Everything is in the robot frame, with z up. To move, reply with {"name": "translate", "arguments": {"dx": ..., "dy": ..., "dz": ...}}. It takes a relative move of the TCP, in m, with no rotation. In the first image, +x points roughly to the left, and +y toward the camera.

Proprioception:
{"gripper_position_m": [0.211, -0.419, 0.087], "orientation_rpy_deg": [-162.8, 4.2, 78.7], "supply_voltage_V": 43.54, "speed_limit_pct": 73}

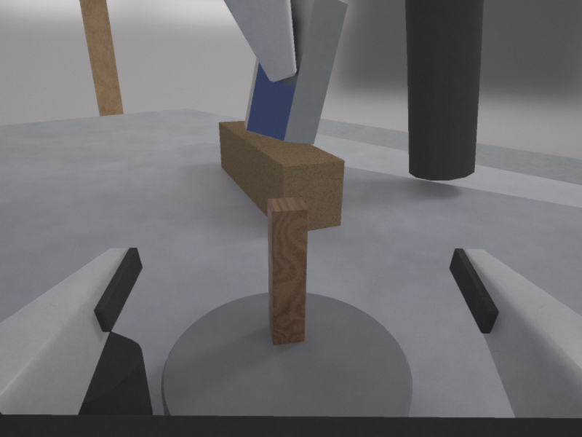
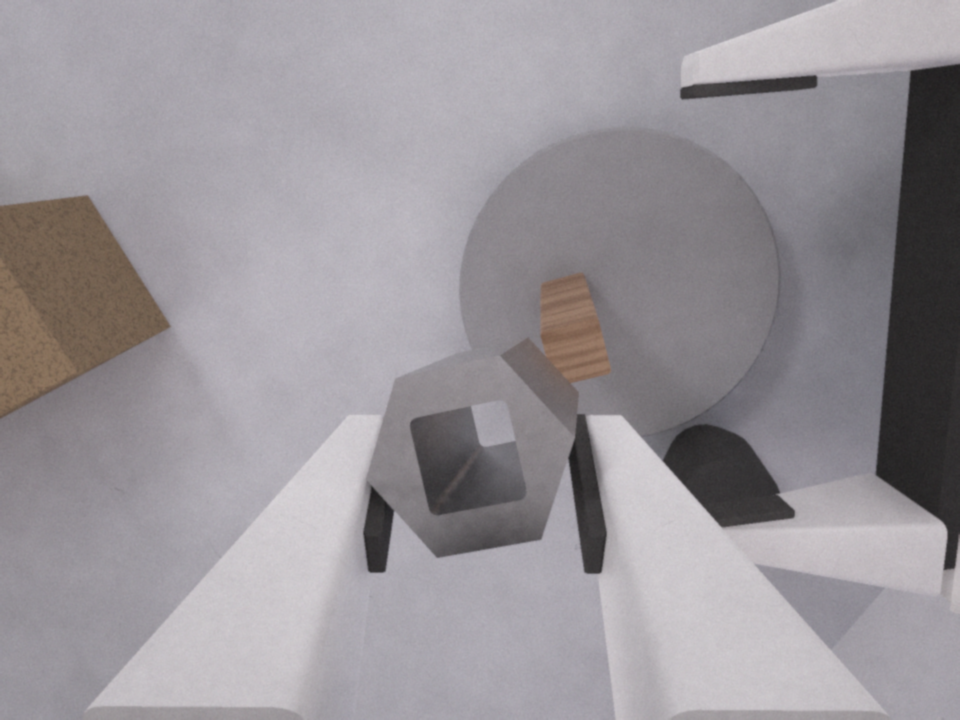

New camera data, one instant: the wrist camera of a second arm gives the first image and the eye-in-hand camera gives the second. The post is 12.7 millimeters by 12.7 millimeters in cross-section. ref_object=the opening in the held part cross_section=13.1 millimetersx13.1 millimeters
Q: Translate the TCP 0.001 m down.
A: {"name": "translate", "arguments": {"dx": 0.000, "dy": 0.000, "dz": -0.001}}
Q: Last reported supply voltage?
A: 43.54 V
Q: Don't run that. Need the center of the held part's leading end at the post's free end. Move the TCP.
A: {"name": "translate", "arguments": {"dx": -0.002, "dy": 0.014, "dz": -0.022}}
